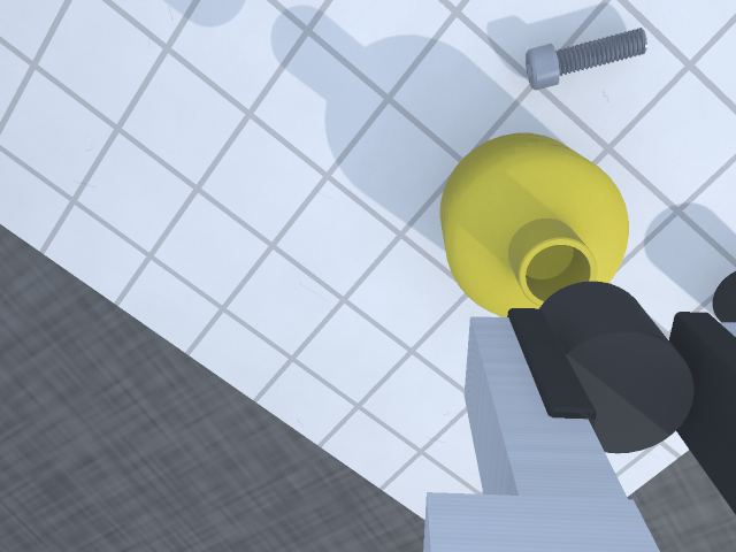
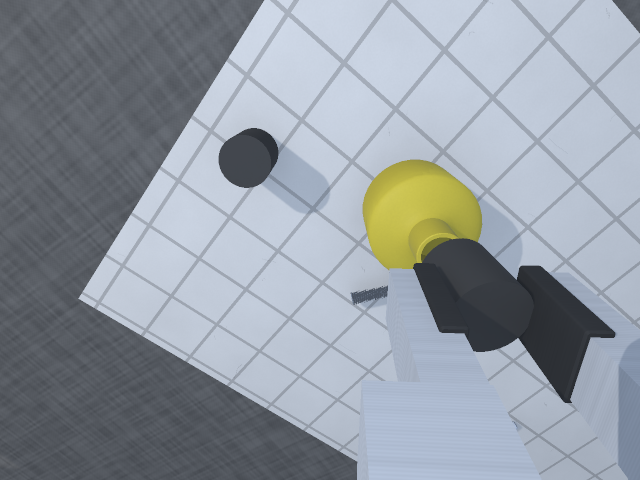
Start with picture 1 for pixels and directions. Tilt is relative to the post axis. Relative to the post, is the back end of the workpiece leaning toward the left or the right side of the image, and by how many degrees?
Toward the left side, 4 degrees
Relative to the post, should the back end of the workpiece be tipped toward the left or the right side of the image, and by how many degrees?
Toward the right side, 4 degrees
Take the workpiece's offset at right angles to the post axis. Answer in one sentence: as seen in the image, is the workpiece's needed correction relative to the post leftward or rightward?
Its needed correction is leftward.
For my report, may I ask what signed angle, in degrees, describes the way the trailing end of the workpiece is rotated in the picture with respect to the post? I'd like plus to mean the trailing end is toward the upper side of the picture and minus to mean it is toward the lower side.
+3°
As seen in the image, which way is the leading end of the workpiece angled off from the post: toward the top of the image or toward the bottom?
bottom
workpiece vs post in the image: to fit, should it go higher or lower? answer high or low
high
